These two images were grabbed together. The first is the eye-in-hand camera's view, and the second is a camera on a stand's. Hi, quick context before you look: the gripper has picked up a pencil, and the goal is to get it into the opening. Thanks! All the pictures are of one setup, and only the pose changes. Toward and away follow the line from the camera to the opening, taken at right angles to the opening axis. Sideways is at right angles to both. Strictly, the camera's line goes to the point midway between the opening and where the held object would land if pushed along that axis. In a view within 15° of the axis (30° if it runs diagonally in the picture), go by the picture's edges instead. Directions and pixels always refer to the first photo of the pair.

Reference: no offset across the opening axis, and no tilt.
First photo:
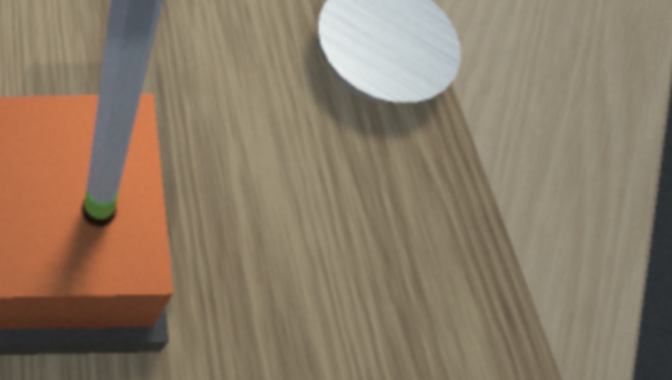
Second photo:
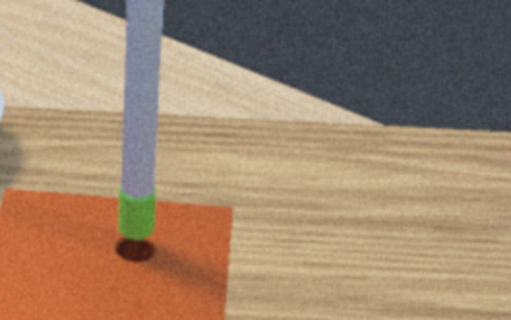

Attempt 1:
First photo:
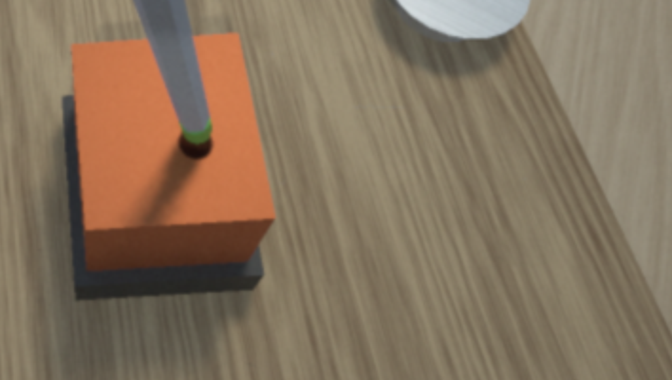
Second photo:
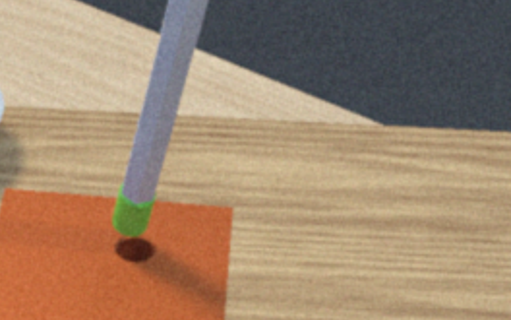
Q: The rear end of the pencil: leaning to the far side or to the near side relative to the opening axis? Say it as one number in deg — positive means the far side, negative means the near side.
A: -12

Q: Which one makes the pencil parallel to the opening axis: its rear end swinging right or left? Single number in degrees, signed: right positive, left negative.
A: 6
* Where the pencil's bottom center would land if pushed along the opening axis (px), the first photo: (194, 137)

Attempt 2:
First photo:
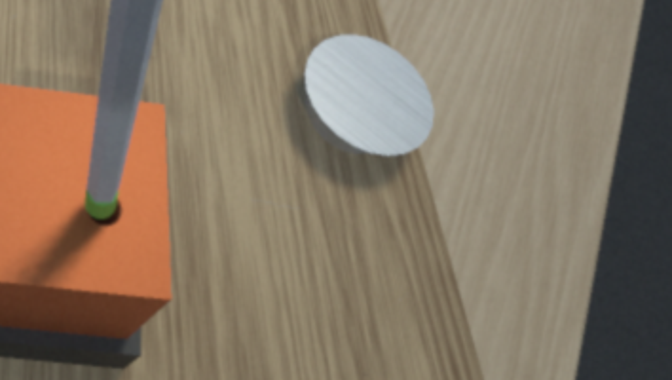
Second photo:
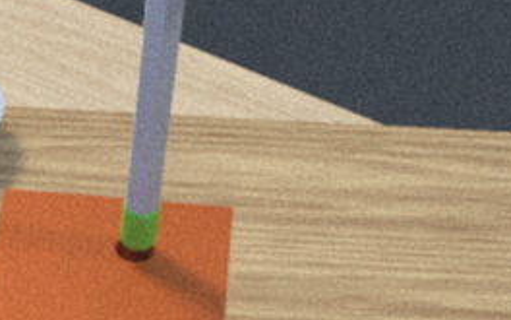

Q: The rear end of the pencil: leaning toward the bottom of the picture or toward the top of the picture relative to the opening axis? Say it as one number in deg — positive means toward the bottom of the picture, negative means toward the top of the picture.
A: 3

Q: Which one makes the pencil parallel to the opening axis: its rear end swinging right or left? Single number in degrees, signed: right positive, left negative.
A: 9
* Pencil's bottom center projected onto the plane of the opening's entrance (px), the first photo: (96, 209)
